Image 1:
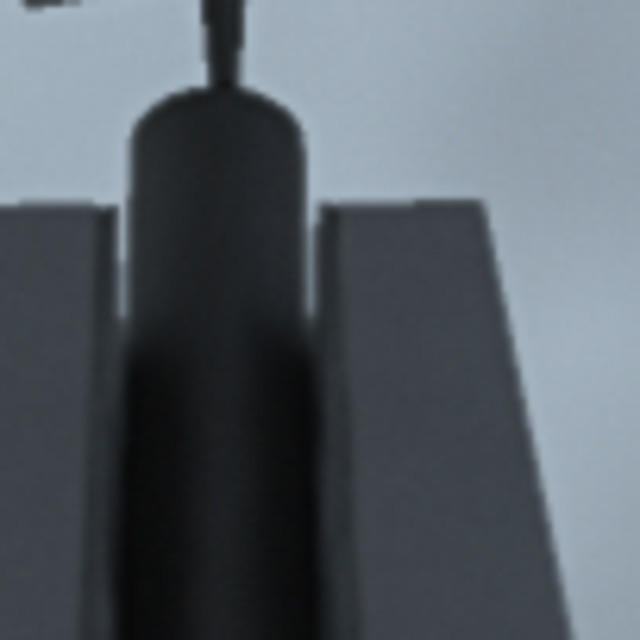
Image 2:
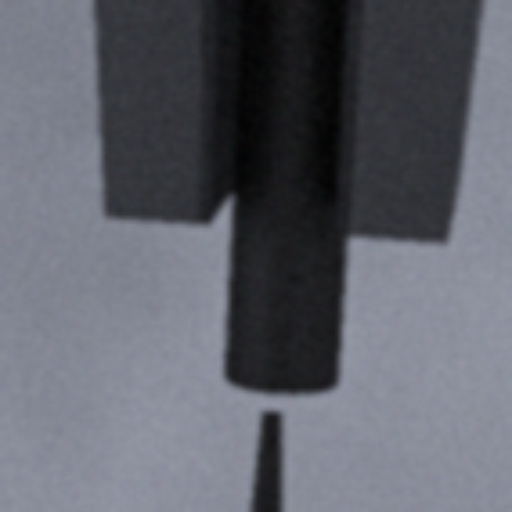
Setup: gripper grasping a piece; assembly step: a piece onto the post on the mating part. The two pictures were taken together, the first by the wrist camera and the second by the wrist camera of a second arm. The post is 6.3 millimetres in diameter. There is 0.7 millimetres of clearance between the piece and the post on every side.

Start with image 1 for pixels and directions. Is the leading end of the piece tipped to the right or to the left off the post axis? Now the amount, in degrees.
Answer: 0°
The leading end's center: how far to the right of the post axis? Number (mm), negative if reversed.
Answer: -0.4
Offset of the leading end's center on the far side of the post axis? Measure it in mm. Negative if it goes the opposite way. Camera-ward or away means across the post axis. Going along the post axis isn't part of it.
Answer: 2.0
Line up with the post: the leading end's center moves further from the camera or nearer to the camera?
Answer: nearer
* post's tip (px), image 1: (224, 92)
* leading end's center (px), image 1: (217, 145)
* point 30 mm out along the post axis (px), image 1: (227, 490)
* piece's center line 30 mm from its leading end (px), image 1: (219, 552)
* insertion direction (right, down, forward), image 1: [-0.02, -0.63, 0.78]
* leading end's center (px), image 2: (281, 382)
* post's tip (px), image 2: (271, 413)
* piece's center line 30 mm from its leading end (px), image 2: (300, 42)
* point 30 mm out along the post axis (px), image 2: (291, 72)
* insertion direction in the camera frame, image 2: [-0.06, 0.97, 0.23]
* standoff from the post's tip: 2.4 mm
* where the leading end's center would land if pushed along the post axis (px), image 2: (279, 408)
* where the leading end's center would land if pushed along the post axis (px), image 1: (217, 117)
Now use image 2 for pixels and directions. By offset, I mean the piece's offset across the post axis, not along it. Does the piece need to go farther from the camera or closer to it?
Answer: Closer to the camera, by 1.9 mm.
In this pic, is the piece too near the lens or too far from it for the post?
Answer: Too far
